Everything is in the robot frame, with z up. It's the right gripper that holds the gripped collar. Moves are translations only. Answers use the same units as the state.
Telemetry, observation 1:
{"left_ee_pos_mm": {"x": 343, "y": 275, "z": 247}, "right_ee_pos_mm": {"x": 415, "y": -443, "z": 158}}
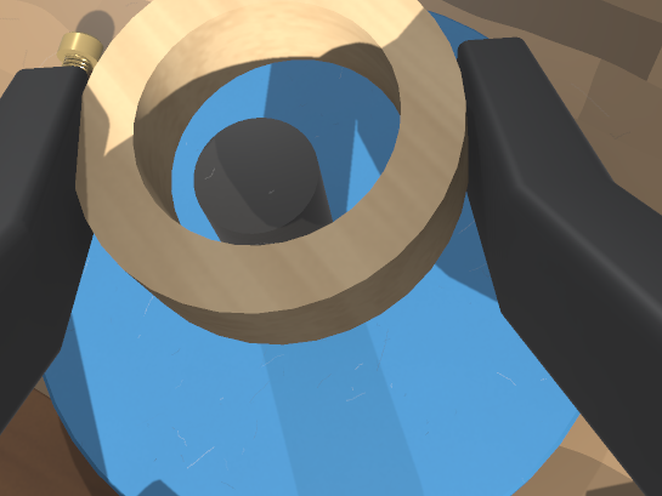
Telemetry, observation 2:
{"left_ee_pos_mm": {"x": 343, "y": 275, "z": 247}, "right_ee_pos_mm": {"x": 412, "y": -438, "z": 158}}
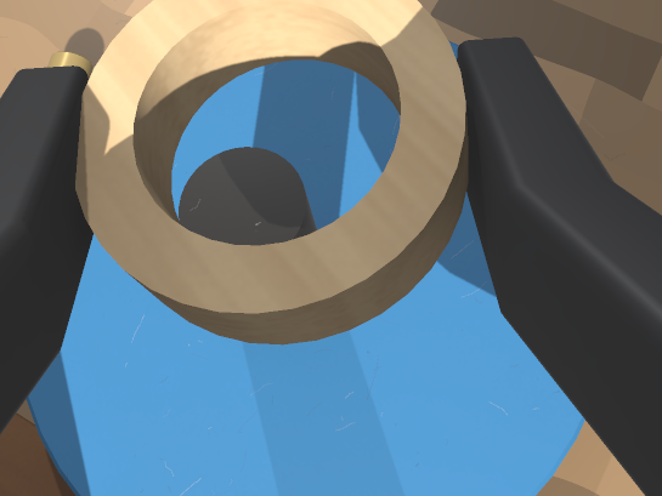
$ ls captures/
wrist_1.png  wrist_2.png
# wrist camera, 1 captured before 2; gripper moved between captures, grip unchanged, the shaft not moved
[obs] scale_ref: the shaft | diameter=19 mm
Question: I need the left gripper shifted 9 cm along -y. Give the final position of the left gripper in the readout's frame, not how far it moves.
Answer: {"x": 343, "y": 185, "z": 247}
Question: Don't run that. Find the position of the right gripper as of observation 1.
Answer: {"x": 415, "y": -443, "z": 158}
